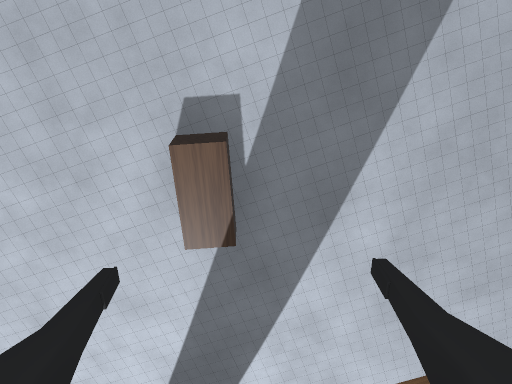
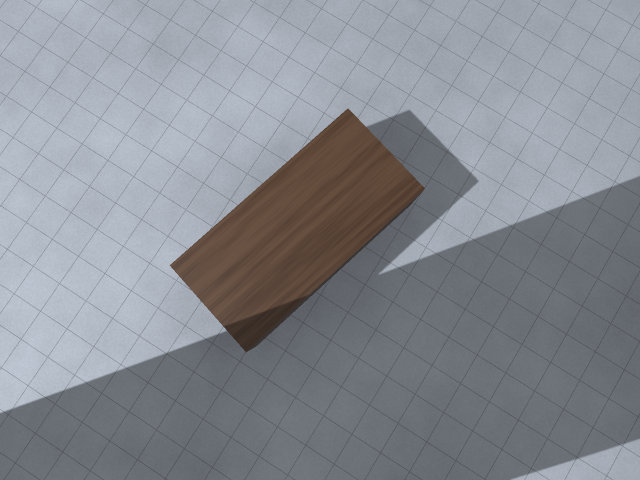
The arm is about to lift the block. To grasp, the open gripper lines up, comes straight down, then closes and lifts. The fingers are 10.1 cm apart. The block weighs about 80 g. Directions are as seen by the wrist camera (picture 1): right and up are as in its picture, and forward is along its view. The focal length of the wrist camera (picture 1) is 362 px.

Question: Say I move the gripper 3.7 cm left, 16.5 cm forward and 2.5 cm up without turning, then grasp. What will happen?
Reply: It's held firmly, and lifts cleanly.

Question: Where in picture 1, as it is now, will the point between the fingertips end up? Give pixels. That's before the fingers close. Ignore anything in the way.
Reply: (207, 198)

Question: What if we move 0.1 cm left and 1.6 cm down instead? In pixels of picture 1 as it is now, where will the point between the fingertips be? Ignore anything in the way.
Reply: (244, 310)

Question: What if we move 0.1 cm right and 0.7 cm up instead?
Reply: (248, 252)
